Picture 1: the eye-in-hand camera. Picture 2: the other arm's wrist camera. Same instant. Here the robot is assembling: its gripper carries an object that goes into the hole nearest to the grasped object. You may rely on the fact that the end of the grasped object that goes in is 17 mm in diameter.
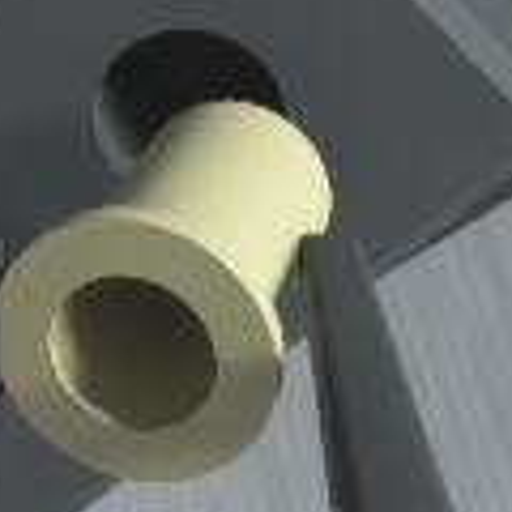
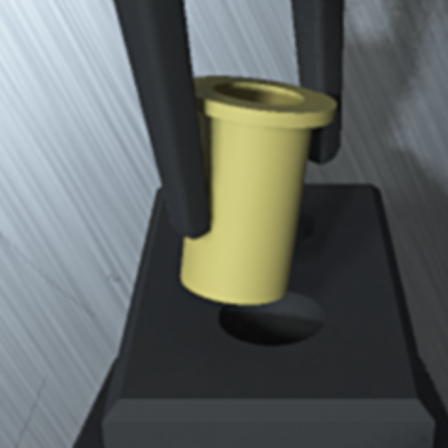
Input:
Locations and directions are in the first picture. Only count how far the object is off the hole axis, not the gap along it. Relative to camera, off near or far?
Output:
Far
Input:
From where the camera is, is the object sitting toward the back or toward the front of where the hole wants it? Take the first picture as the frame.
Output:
back
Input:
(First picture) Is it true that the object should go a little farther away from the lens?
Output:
No
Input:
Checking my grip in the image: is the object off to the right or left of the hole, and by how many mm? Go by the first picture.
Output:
Right, 5 mm
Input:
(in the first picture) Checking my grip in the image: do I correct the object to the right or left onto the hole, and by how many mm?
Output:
Left, 5 mm
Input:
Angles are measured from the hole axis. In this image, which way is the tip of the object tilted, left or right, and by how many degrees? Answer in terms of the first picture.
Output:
Right, 10 degrees
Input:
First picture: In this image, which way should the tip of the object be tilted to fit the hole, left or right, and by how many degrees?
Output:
Left, 10 degrees
